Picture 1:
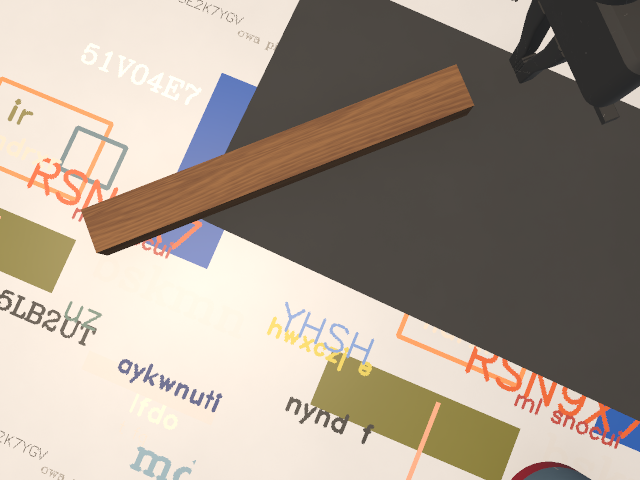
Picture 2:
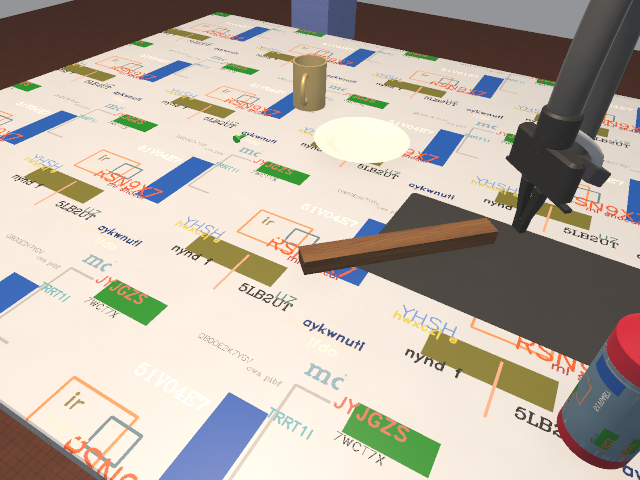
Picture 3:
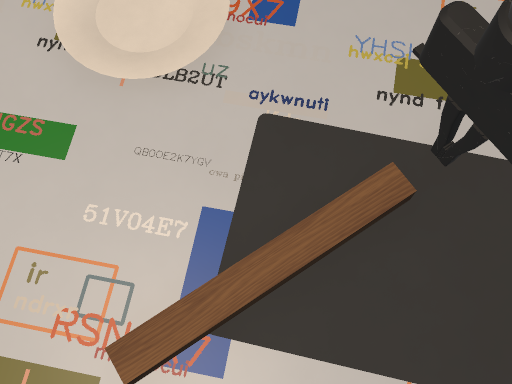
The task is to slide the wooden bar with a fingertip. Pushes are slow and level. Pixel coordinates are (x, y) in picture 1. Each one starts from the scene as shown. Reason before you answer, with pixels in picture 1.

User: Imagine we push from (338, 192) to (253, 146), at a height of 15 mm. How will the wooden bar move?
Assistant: Center of mass: (280, 160)
Looking along the push, its line passes 1 mm left of the center of mass.
That leaves almost no lever to turn it.
Answer: It slides along with almost no turn.

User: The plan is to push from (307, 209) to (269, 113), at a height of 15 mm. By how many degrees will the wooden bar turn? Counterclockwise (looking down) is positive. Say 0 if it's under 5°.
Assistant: Center of mass: (280, 160)
Looking along the push, its line passes 5 mm right of the center of mass.
Pushing on the right turns it counterclockwise.
Answer: 20

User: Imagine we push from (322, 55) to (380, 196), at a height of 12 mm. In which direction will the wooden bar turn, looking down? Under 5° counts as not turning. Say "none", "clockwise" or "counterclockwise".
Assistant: Center of mass: (280, 160)
Looking along the push, its line passes 55 mm left of the center of mass.
Pushing on the left turns it clockwise.
Answer: clockwise

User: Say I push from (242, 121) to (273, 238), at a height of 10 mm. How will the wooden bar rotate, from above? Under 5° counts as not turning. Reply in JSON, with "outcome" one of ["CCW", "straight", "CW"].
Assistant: Center of mass: (280, 160)
Looking along the push, its line passes 18 mm right of the center of mass.
Pushing on the right turns it counterclockwise.
Answer: {"outcome": "CCW"}

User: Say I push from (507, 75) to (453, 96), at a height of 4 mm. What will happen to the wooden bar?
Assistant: Center of mass: (280, 160)
The line of the push goes through the center of mass.
That leaves almost no lever to turn it.
Answer: It slides along with almost no turn.

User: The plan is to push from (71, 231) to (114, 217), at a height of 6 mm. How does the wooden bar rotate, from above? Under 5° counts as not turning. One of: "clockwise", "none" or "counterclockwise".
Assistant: Center of mass: (280, 160)
The line of the push goes through the center of mass.
That leaves almost no lever to turn it.
Answer: none

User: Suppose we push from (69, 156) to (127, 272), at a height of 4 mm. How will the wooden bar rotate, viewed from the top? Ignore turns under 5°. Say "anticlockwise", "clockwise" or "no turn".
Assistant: Center of mass: (280, 160)
Looking along the push, its line passes 130 mm right of the center of mass.
Pushing on the right turns it counterclockwise.
Answer: anticlockwise

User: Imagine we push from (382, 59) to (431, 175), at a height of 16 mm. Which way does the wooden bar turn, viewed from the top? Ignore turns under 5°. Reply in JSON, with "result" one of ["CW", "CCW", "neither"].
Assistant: Center of mass: (280, 160)
Looking along the push, its line passes 93 mm left of the center of mass.
Pushing on the left turns it clockwise.
Answer: {"result": "CW"}
